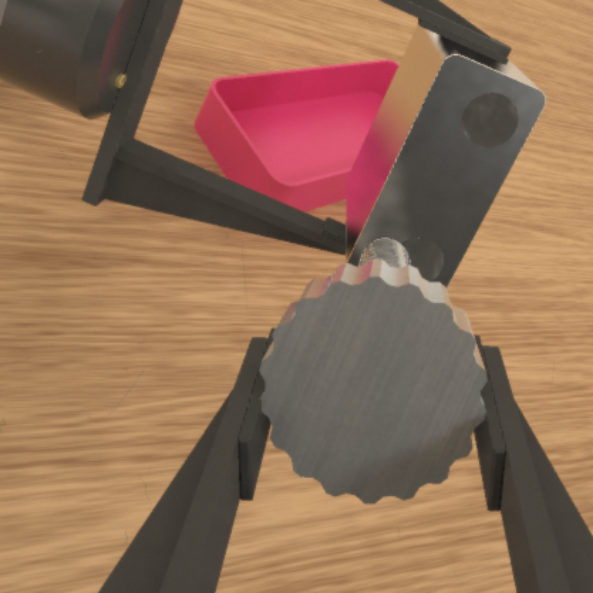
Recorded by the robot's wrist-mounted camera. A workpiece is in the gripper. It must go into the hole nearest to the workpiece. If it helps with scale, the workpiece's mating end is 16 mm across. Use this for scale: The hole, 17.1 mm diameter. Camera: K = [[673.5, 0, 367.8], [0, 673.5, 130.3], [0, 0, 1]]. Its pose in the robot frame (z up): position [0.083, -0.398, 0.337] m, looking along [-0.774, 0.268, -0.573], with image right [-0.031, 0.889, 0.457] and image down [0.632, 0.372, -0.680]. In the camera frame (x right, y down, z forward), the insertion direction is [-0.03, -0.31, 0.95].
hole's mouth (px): [417, 261]
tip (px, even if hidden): [385, 262]
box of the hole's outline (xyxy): [390, 237, 443, 285]
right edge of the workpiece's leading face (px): [408, 259]
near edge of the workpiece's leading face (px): [382, 239]
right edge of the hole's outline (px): [443, 258]
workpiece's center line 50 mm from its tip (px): [380, 308]
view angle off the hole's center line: 30°
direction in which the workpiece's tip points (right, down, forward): [0.05, -0.02, 1.00]
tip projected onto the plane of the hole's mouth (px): [384, 255]
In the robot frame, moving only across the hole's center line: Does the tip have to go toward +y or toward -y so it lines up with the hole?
+y
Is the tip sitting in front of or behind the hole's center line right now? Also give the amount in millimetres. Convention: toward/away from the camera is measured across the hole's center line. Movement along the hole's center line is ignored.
in front, 3.9 mm
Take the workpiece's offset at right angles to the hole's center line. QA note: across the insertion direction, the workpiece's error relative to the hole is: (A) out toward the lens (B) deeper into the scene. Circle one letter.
A
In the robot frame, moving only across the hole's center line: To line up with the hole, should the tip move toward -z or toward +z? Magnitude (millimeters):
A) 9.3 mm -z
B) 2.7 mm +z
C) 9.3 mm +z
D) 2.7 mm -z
B
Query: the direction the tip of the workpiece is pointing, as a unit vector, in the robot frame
[-0.79, 0.30, -0.53]
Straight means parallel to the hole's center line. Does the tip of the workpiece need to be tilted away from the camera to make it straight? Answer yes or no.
no
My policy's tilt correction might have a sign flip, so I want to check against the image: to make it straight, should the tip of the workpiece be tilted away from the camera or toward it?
The tip should be tilted toward the camera.
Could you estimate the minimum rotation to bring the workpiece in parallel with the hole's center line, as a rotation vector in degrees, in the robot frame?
[-2, 13, 11]
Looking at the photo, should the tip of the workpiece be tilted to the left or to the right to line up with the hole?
To the left.
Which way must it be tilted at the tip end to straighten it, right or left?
left
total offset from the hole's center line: 10.8 mm
